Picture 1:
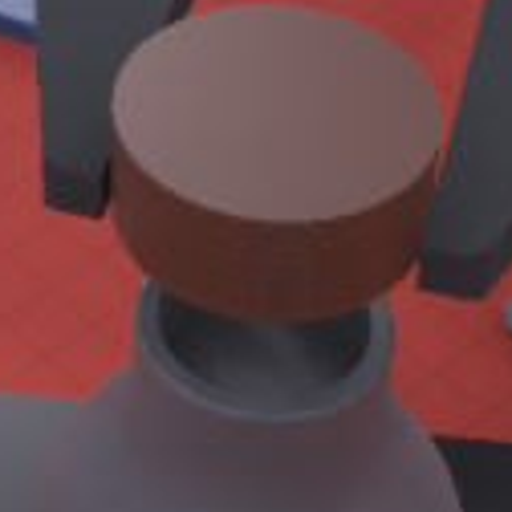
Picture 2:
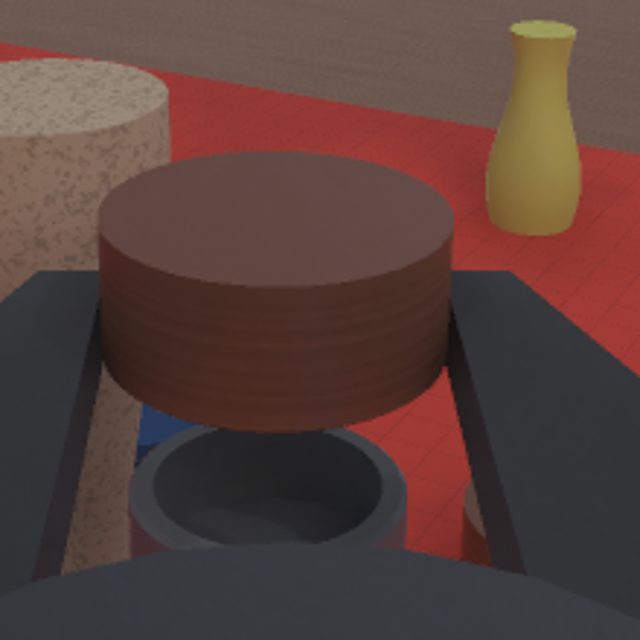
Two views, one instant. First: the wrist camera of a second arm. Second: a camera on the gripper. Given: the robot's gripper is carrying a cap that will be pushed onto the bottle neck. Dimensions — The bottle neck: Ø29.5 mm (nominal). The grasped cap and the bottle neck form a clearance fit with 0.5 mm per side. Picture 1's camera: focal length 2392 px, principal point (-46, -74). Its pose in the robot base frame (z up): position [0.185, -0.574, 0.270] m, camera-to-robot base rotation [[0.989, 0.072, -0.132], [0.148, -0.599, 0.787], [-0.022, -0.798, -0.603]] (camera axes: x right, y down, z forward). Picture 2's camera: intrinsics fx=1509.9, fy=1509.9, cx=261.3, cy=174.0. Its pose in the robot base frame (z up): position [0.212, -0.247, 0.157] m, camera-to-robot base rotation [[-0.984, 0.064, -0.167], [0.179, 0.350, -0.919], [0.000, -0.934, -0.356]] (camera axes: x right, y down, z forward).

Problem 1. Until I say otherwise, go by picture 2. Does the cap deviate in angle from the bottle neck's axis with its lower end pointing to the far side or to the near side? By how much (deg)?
0.0°
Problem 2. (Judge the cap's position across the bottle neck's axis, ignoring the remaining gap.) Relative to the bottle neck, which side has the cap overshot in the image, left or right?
Right
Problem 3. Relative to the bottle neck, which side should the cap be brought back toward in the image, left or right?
Left
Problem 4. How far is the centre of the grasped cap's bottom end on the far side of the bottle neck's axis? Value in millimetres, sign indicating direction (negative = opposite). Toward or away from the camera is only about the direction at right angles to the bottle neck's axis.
-0.7
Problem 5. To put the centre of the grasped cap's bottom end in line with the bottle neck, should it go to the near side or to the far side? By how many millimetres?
0.7 mm to the far side
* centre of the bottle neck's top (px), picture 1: (264, 318)
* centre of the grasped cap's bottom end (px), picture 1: (268, 208)
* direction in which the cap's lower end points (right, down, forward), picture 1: [0.03, 0.80, 0.60]
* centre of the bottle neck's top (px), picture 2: (267, 482)
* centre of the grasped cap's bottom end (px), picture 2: (274, 346)
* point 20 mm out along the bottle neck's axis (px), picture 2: (268, 310)
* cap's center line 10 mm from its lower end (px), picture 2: (274, 255)
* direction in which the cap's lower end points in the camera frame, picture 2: [0.00, 0.93, 0.36]
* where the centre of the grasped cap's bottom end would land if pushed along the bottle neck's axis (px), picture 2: (273, 485)
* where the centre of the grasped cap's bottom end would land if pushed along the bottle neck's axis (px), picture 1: (260, 312)
